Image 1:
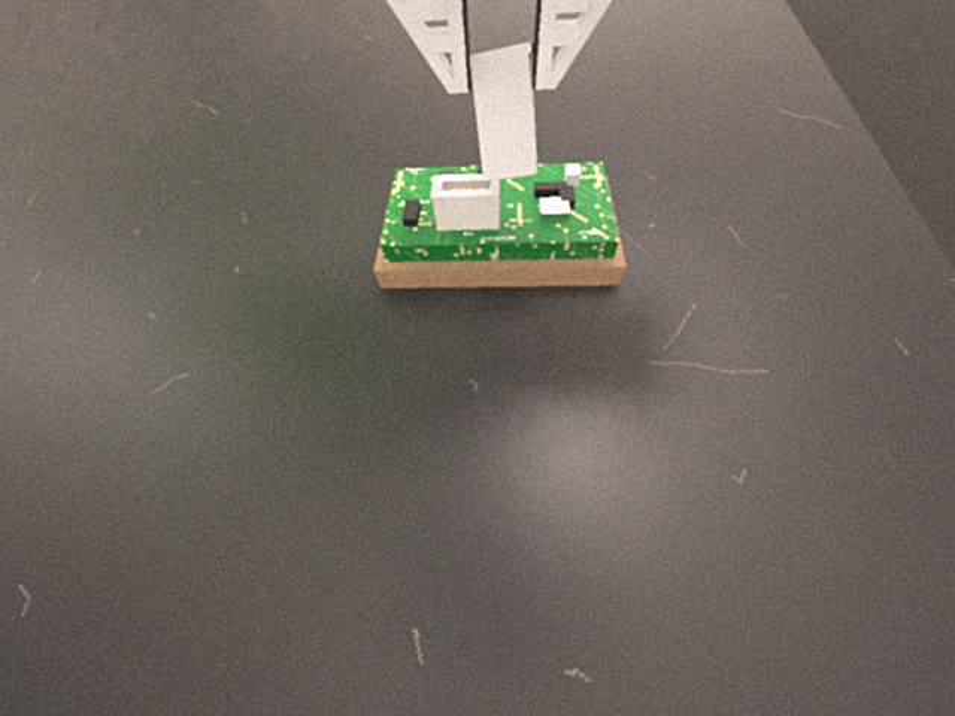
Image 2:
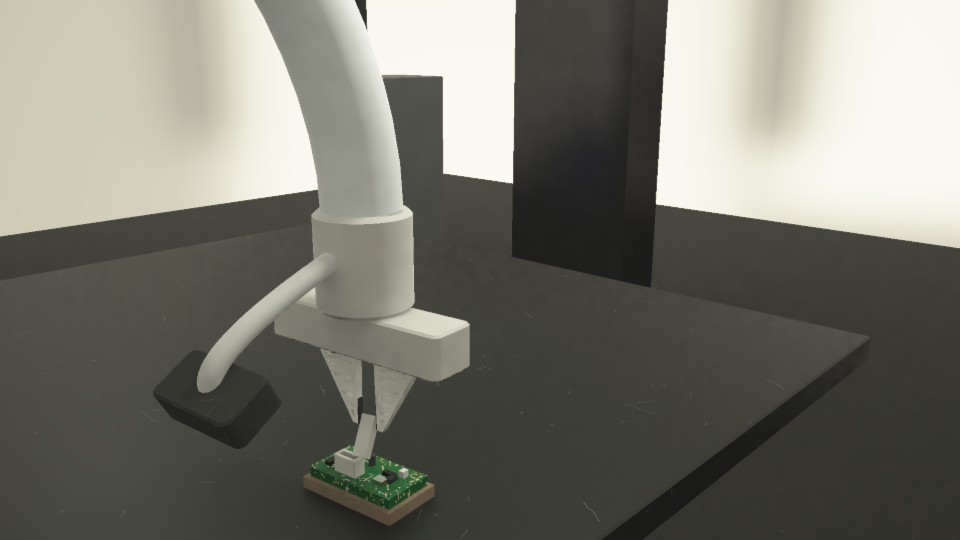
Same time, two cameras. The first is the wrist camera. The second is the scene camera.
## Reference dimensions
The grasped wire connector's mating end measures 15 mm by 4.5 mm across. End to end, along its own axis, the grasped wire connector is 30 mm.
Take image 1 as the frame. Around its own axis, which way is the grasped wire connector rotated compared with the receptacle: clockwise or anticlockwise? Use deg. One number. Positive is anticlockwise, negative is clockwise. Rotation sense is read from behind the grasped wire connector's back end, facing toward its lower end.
-11

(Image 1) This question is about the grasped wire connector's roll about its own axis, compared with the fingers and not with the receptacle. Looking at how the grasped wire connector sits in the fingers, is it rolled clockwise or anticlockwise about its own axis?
clockwise

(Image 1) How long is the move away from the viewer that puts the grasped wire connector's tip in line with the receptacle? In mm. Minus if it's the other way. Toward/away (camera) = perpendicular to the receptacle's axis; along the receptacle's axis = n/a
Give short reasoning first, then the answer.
Image 1: lower end at (510, 177), receptacle at (465, 185)
Image 2: lower end at (361, 457), receptacle at (349, 455)
Let g be the gap along the axis, d the offset away from image 1's camera, and s the offset to the right in image 1
s ≈ 13.5 mm
In image 1 it looks 1.0 mm out along the axis: 0.81 g + 0.58 d - 0.04 s = 1.0
In image 2 it looks 8.1 mm across the axis (right is positive): 0.69 d + 0.72 s = 8.1
Solving: g = 3.6 mm, d = -2.3 mm
So: 2.3

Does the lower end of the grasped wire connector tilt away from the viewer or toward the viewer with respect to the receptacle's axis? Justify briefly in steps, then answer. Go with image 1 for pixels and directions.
If it were straight, the grasped wire connector would be seen about 55° from end-on
It's seen about 84° from end-on
Its back end leans 84 - 55 = 29° away from the viewer, so its lower end points toward the viewer
So: toward
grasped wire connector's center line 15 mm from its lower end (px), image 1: (505, 117)
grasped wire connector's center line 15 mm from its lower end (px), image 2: (366, 435)
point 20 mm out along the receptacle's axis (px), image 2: (347, 429)
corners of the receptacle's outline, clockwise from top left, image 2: (338, 453), (343, 450), (359, 457), (354, 459)
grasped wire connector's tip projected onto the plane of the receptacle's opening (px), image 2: (361, 461)
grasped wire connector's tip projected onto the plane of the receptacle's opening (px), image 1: (510, 187)

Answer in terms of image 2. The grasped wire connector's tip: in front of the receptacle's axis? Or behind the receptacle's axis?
in front

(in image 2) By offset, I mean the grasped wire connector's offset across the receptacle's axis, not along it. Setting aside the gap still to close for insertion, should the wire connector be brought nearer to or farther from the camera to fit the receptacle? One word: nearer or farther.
farther

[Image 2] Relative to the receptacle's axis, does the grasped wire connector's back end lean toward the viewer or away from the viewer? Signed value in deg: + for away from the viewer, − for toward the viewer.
25

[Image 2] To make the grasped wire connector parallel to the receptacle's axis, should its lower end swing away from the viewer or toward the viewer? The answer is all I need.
away

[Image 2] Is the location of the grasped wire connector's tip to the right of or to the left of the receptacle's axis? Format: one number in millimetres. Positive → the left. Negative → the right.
-8.2
